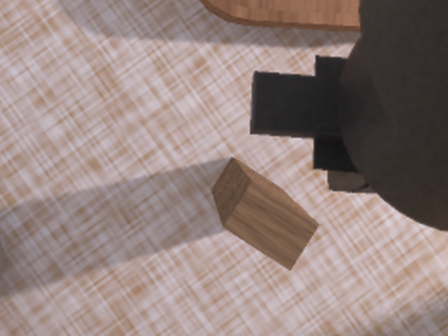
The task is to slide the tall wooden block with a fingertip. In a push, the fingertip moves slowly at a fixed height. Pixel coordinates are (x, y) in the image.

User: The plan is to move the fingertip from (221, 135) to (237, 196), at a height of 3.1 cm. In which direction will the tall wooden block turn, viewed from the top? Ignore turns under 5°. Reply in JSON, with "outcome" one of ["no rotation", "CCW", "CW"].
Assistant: {"outcome": "CCW"}
